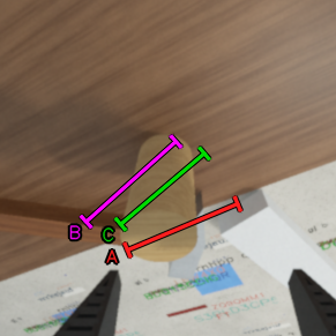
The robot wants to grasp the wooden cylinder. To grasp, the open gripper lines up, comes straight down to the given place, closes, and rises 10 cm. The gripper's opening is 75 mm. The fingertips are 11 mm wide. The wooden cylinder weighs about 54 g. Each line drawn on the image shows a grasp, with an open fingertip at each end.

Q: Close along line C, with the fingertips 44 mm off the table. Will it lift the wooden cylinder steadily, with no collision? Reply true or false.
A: true
